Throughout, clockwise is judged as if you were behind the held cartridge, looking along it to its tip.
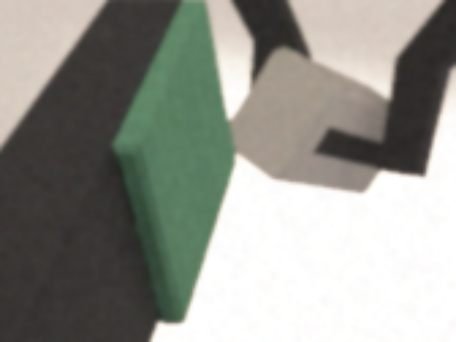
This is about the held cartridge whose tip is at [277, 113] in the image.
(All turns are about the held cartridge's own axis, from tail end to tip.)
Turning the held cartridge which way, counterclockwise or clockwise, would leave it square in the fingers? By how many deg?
clockwise, 26.4°
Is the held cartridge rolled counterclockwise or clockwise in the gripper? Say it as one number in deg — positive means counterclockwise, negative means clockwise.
+26.4
